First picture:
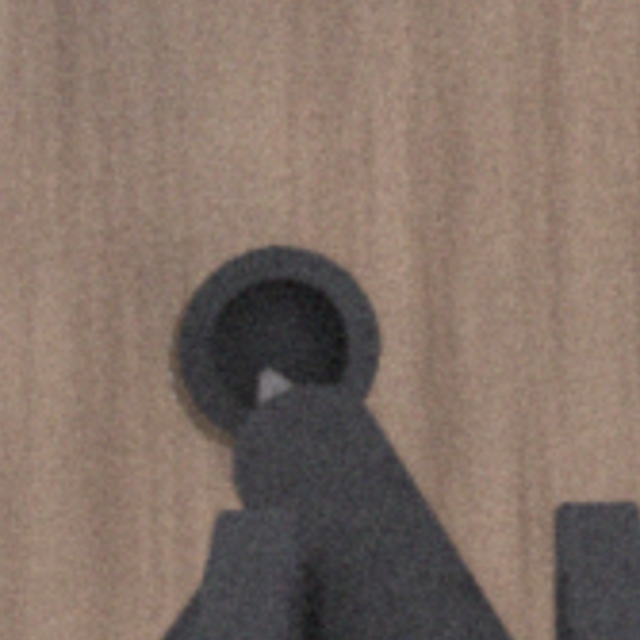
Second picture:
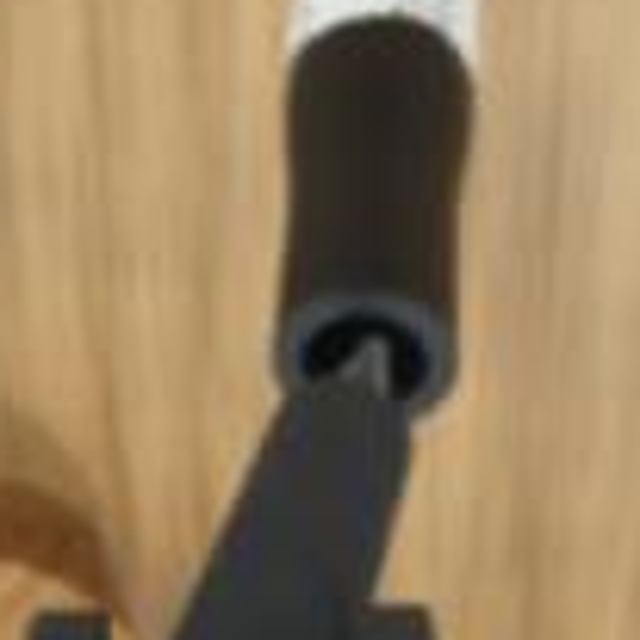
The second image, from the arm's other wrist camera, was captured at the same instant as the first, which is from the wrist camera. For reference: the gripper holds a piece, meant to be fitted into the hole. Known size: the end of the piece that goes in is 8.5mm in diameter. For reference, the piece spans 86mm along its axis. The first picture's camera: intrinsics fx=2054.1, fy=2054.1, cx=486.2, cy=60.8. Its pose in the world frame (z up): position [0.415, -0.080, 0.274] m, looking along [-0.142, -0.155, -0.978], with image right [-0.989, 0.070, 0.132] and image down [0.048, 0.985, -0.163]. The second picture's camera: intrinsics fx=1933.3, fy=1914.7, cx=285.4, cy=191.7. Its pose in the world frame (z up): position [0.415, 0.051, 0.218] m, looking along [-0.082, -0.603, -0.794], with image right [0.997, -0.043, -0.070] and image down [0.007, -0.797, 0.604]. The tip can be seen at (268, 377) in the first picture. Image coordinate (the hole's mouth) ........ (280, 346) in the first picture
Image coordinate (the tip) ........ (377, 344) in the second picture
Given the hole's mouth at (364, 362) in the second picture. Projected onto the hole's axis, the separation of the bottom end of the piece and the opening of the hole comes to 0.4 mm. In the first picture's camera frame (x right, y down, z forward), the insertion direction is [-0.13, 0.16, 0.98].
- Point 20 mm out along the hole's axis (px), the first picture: (288, 340)
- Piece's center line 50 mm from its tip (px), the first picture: (368, 579)
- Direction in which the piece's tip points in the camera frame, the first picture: [-0.25, -0.16, 0.96]
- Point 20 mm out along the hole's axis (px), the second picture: (356, 502)
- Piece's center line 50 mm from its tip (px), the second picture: (287, 588)
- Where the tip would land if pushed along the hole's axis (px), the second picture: (377, 341)
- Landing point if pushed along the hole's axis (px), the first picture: (268, 377)

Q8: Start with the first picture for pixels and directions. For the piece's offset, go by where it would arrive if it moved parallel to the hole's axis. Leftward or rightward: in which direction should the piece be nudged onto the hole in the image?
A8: Rightward

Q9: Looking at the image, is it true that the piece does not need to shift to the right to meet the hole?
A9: No

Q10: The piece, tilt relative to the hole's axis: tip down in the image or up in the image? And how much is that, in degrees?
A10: Up, 18°

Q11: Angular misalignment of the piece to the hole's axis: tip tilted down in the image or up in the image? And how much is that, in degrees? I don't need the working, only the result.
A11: Up, 18°

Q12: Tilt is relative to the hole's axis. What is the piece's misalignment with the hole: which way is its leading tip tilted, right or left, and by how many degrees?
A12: Left, 7 degrees

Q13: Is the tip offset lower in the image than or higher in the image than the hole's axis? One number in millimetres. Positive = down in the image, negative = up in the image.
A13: 3

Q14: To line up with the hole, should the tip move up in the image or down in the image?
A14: Up
